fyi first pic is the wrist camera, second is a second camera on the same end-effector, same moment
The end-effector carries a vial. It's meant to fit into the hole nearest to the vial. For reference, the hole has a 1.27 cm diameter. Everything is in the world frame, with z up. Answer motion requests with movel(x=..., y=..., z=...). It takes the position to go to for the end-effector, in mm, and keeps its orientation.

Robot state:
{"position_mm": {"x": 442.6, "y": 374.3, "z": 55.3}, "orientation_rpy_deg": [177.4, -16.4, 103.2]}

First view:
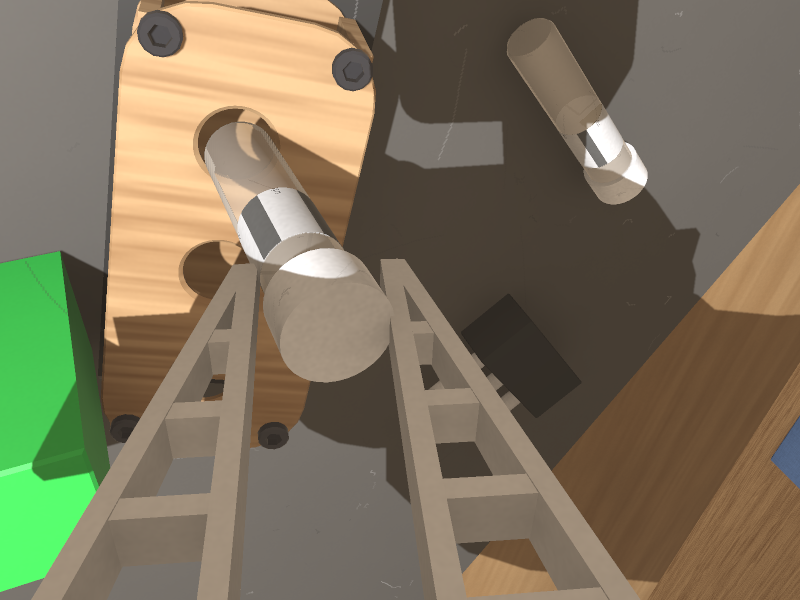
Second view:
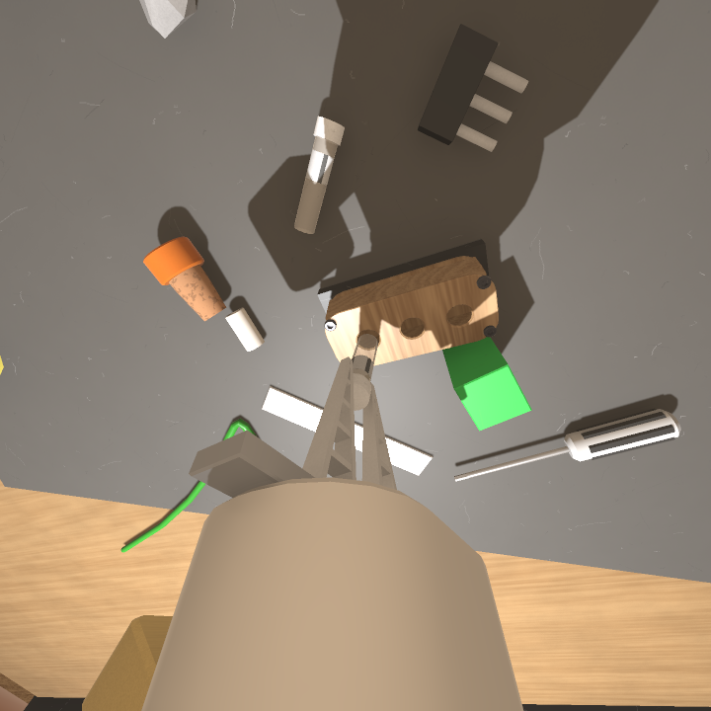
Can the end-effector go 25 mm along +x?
movel(x=467.6, y=374.3, z=55.3)
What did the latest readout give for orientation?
[177.4, -16.4, 103.2]
